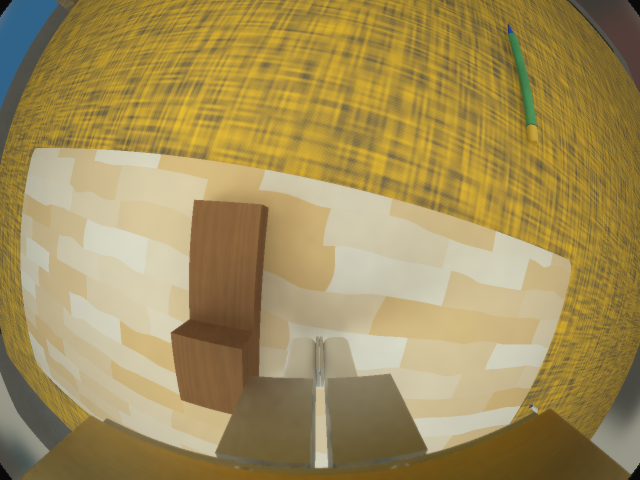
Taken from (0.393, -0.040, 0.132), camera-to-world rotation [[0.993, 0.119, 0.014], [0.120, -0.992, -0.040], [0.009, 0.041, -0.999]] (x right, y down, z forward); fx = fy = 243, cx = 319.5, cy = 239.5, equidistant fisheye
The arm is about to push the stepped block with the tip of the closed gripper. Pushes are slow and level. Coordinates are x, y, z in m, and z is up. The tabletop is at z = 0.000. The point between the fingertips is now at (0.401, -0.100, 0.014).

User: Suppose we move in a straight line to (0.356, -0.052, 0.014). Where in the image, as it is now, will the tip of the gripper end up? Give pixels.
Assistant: (242, 245)

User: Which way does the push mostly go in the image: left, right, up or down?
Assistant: up

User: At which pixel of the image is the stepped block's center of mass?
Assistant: (221, 323)

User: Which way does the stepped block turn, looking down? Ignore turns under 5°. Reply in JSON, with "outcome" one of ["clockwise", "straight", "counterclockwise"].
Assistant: {"outcome": "counterclockwise"}

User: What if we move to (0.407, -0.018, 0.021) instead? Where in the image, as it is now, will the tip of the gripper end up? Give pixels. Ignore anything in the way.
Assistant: (352, 186)

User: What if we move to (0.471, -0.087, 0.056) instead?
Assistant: (484, 361)

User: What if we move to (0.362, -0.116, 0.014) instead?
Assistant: (246, 358)

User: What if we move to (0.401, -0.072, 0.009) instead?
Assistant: (325, 292)
